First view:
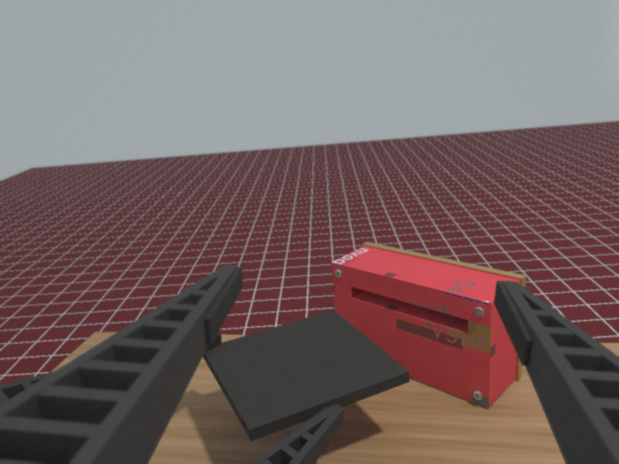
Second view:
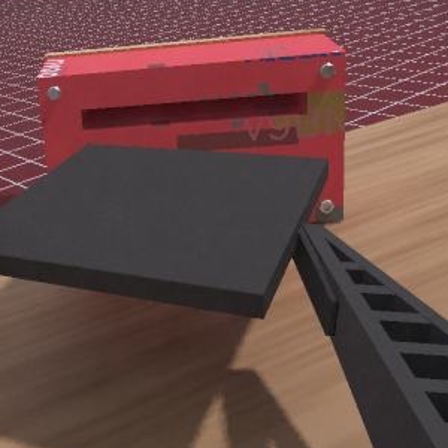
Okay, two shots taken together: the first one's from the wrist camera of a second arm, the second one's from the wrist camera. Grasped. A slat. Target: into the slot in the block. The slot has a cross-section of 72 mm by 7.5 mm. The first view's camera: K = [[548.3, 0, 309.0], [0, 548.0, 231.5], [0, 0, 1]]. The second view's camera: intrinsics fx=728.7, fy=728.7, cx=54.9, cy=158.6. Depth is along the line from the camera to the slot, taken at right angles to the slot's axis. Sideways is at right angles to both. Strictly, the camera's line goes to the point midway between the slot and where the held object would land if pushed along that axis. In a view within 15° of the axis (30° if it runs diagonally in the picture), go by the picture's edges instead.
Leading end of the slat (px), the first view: [367, 341]
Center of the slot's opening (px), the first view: [404, 308]
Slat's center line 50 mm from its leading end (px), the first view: [272, 373]
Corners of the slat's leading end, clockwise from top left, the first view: [333, 309], [409, 371], [409, 381], [334, 318]
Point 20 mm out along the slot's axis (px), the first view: [382, 323]
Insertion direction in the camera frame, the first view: [0.68, -0.28, 0.68]
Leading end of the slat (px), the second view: [199, 158]
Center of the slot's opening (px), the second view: [192, 112]
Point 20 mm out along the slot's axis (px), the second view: [196, 130]
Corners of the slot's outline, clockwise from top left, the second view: [80, 109], [307, 91], [307, 114], [83, 131]
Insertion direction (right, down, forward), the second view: [0.11, -0.33, 0.94]
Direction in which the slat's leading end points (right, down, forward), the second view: [0.47, -0.33, 0.82]
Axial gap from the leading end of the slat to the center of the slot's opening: 32 mm
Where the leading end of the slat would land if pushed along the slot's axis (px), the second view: [192, 126]
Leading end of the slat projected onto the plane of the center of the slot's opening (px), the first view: [404, 316]

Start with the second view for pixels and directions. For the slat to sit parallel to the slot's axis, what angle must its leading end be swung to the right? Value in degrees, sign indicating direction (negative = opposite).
-21

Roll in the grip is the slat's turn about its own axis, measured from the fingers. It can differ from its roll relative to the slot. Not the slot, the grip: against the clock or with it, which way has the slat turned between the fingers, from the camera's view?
against

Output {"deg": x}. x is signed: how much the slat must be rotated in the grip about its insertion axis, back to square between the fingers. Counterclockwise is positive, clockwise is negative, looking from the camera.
{"deg": -7}

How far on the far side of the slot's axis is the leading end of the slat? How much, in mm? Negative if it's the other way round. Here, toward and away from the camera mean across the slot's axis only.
+5

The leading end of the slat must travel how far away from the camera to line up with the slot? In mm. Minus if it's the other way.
-5

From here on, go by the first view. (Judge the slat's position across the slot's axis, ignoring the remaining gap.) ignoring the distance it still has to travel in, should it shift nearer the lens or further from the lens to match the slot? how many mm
nearer the lens, 3 mm

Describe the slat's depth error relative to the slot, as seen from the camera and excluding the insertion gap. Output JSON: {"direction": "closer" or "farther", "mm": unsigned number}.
{"direction": "farther", "mm": 3}
